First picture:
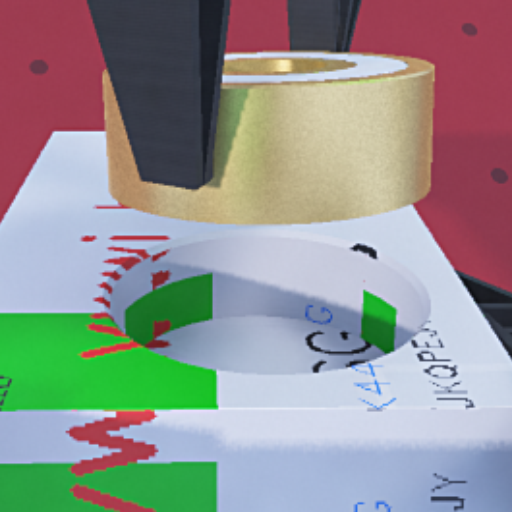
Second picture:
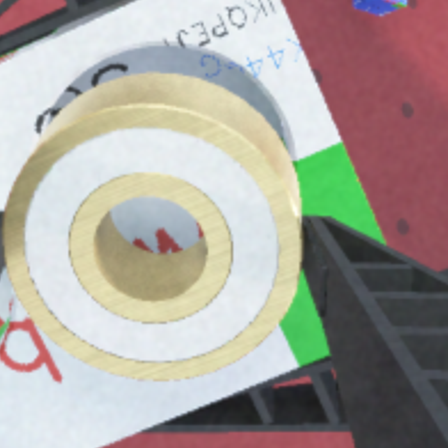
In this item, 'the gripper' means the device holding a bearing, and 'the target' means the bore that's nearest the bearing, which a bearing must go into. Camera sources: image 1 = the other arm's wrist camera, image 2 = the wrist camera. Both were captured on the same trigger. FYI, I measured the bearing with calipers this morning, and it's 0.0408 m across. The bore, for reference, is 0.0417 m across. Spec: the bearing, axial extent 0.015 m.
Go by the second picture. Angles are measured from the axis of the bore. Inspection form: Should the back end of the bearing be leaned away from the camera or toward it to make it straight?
The back end should be leaned 3.9° toward the camera.
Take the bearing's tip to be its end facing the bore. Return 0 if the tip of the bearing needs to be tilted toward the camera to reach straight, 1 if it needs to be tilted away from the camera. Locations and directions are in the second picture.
1
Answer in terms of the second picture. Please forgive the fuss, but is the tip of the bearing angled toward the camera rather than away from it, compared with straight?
Yes
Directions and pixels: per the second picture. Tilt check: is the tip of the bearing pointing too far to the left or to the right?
right
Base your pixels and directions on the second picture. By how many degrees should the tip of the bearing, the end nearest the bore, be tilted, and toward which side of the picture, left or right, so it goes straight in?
4.5° to the left
